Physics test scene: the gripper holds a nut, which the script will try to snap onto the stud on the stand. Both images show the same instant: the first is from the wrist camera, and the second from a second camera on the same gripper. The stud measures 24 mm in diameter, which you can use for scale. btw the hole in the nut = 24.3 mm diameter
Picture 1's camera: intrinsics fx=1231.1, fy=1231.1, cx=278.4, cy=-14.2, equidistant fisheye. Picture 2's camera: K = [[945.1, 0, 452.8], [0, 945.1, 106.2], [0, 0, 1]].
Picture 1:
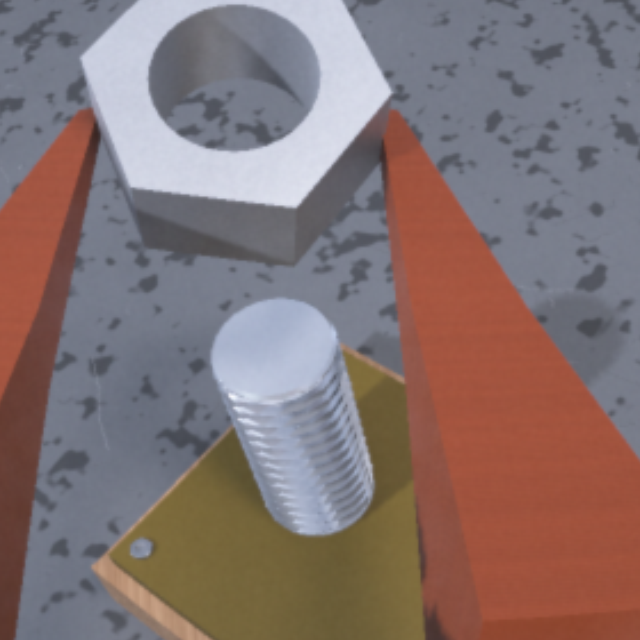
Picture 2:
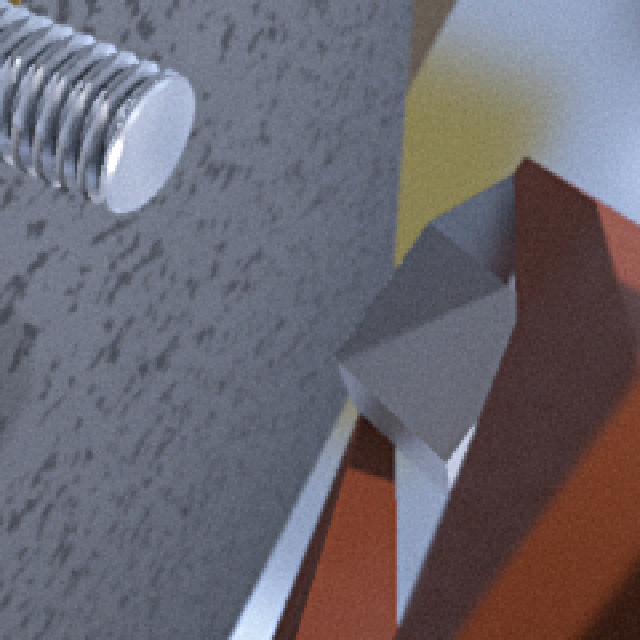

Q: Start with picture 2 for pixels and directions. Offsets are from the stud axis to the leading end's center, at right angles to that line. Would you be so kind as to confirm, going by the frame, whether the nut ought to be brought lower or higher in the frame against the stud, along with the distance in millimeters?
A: Higher, 2.4 mm
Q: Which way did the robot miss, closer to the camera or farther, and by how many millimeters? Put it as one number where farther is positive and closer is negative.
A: +4.0 mm
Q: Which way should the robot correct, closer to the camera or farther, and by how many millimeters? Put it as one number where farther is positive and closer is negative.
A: -4.0 mm
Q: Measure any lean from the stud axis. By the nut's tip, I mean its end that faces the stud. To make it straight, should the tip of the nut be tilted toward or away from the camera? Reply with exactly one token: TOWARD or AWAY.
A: TOWARD
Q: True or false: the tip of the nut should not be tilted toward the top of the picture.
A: True
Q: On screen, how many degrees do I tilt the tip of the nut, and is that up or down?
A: 15°, down
